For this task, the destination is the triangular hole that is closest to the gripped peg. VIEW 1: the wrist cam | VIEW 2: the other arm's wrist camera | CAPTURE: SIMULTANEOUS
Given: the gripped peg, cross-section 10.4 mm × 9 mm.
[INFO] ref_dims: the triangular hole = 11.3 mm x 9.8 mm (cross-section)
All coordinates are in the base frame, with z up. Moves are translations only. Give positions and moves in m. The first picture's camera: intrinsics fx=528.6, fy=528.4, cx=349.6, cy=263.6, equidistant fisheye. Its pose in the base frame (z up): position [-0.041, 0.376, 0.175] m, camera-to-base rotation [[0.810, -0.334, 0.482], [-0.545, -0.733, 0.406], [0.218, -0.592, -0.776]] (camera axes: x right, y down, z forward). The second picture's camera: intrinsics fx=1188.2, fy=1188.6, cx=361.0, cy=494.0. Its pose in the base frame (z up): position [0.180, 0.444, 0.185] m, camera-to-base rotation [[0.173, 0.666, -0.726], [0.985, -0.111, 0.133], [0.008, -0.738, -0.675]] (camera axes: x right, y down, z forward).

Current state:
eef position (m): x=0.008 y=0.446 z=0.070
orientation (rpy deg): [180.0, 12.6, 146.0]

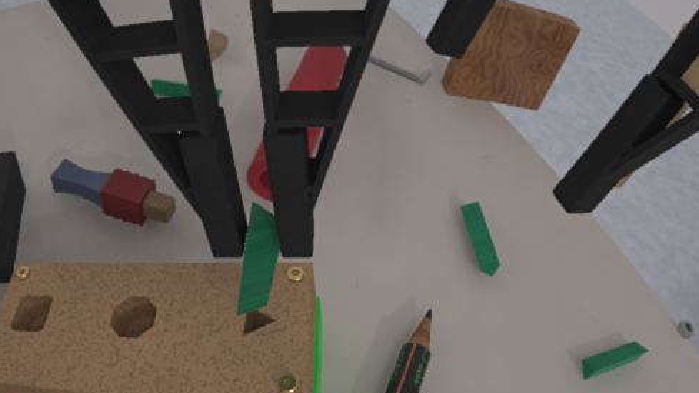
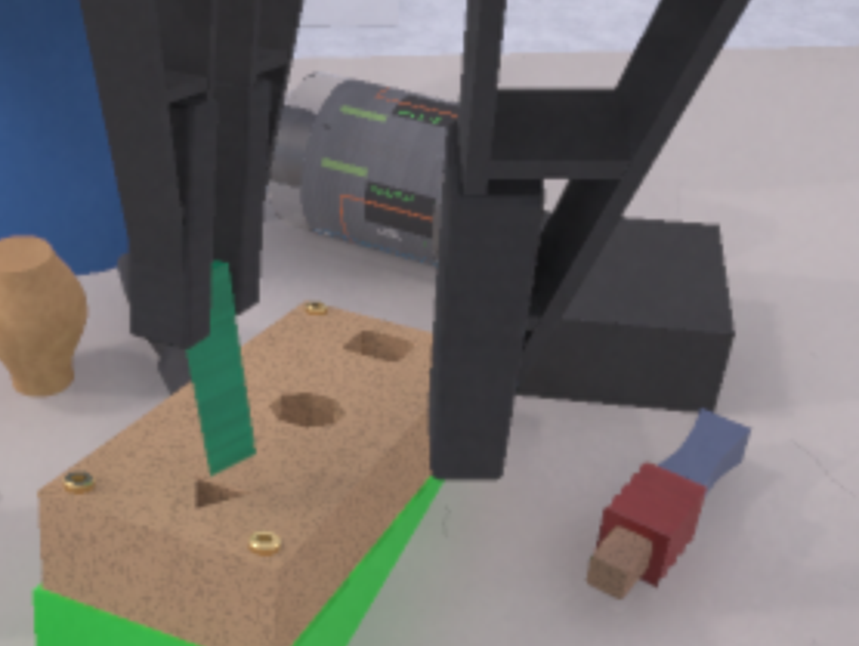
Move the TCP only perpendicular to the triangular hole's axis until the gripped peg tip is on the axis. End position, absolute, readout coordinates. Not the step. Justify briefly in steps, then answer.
Now at x=0.008 y=0.446 z=0.070
Move by x=0.000 y=-0.002 z=0.000
x: 0.008 + 0.000 = 0.008
y: 0.446 - 0.002 = 0.444
z: 0.070 + 0.000 = 0.070
=> x=0.008 y=0.444 z=0.070
